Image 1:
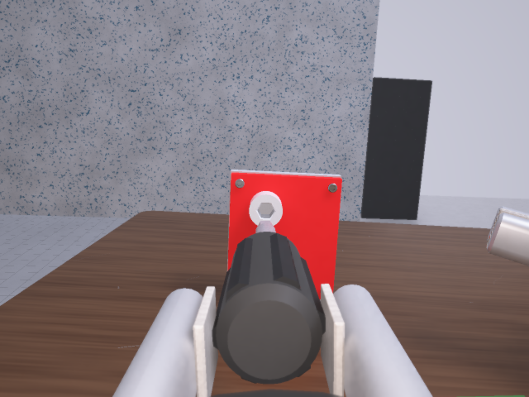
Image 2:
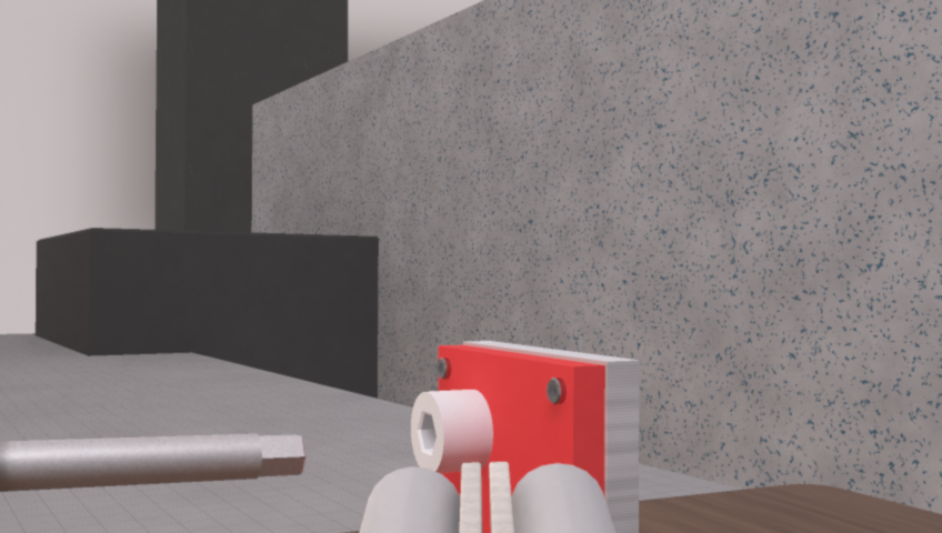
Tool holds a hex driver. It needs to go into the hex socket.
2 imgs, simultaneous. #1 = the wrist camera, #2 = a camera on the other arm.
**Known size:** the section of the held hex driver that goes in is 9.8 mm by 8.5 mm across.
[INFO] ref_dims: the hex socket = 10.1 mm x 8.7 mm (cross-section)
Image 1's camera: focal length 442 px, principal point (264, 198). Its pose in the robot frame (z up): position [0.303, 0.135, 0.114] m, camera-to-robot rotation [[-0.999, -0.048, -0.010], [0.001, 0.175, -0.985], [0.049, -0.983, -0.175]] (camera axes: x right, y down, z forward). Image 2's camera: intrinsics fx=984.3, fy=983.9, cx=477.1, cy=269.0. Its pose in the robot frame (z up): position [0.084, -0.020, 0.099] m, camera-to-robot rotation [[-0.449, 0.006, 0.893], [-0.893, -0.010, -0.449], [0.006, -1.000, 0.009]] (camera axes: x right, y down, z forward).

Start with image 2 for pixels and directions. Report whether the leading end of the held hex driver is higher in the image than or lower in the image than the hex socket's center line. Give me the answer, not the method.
Lower
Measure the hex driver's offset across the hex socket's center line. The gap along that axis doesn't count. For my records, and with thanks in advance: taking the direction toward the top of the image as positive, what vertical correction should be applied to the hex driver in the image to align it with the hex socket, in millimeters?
+2.8 mm
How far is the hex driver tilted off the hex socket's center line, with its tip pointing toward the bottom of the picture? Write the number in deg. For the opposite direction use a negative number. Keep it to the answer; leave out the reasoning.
2
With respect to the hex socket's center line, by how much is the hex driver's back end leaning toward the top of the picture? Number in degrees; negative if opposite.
2
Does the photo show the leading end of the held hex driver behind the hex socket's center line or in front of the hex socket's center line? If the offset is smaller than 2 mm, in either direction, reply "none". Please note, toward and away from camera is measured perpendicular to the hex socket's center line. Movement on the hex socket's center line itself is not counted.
none
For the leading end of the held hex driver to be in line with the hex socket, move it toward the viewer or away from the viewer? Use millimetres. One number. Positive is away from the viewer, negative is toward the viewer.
-0.7
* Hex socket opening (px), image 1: (265, 211)
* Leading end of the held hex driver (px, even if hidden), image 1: (265, 228)
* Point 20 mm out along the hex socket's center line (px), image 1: (266, 218)
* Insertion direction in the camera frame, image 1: [0.00, -0.17, 0.98]
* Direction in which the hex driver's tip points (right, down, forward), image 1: [0.00, -0.14, 0.99]
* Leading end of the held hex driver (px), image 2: (300, 454)
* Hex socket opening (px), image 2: (426, 432)
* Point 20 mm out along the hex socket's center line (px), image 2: (346, 438)
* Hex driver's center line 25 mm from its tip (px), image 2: (186, 459)
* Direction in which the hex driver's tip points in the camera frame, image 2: [0.89, 0.05, 0.45]
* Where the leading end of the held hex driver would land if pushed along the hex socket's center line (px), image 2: (426, 444)
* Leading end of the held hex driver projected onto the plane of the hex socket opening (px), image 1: (265, 215)
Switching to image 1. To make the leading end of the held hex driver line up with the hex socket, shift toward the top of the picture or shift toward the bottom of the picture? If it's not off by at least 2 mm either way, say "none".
Up
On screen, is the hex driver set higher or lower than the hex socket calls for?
lower
